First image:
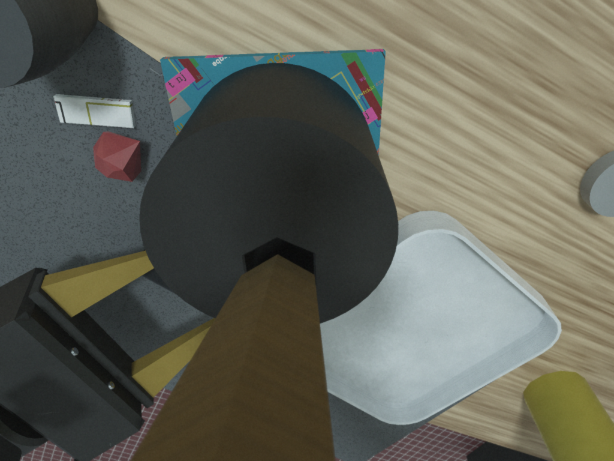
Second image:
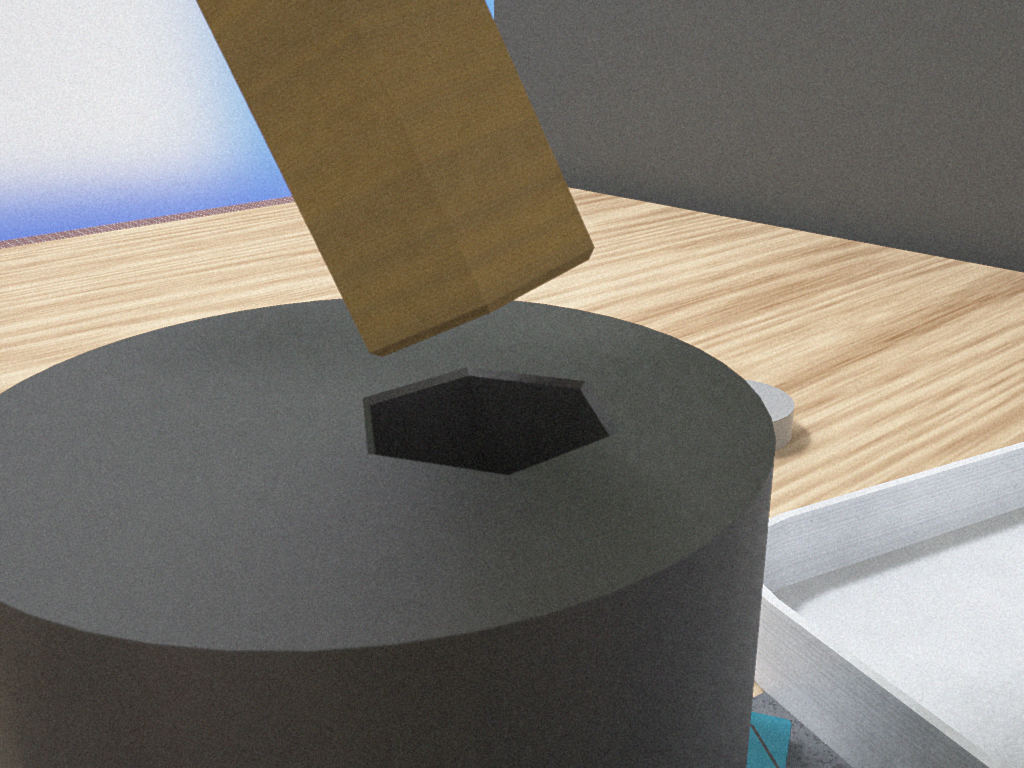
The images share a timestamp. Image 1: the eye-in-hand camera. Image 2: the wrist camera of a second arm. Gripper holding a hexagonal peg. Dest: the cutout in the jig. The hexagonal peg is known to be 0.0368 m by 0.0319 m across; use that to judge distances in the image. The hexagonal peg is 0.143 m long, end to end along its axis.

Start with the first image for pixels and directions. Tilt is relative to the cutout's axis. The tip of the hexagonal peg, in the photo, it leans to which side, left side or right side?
right
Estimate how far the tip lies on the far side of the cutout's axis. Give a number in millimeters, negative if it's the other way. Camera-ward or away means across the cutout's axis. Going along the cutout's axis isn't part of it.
-0.1
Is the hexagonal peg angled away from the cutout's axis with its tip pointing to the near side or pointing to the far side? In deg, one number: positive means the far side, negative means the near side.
+26
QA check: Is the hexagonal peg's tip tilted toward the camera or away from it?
The tip is tilted 26° away from the camera.
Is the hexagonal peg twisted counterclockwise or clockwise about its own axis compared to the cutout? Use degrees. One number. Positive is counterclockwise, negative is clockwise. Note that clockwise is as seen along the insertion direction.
-2
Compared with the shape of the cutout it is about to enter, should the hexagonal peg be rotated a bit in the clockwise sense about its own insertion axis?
No
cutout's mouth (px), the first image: (280,270)
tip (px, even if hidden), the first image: (278,294)
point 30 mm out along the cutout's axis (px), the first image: (276,317)
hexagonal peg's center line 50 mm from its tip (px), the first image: (269,339)
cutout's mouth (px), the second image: (485,414)
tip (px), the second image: (482,304)
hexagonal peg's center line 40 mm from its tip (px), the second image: (352,26)
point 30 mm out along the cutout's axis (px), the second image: (480,205)
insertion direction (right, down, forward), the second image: [0.01, 0.93, 0.37]
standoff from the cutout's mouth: 16.4 mm
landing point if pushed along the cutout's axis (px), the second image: (485,414)
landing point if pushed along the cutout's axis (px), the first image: (280,270)
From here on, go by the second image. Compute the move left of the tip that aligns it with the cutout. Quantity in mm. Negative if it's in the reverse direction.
0.0
